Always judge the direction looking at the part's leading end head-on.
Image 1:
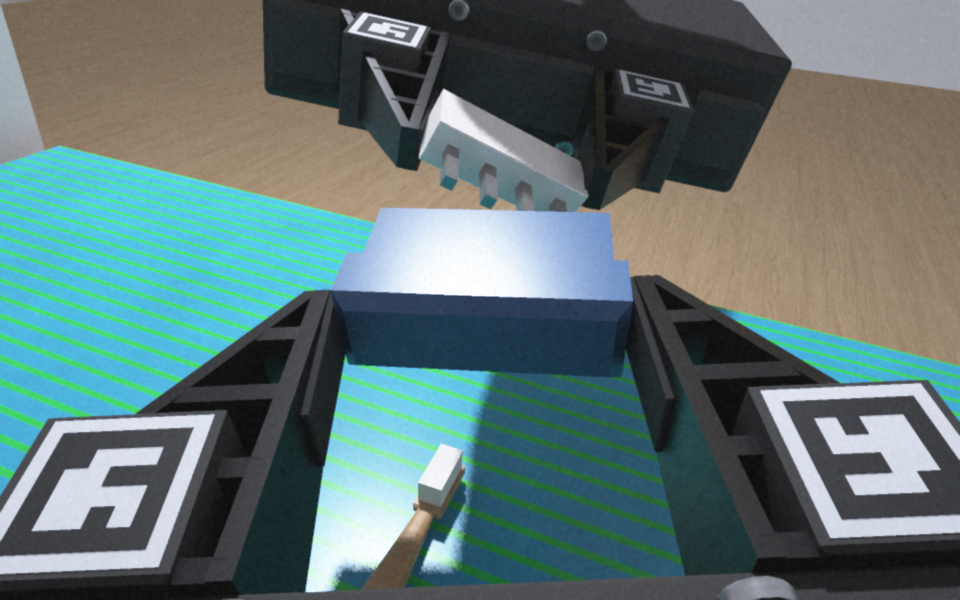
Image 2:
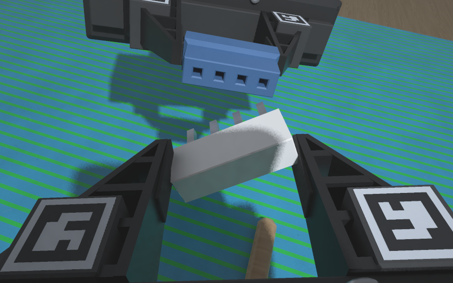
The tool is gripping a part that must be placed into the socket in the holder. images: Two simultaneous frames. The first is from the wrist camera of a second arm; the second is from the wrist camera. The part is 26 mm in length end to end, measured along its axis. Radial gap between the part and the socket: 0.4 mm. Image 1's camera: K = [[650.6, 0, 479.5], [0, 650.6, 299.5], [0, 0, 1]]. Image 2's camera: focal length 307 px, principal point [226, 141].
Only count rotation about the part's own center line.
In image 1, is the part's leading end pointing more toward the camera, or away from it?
Toward

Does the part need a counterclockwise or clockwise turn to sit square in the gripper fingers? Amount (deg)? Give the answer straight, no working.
Counterclockwise, 19°

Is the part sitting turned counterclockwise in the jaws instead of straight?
No
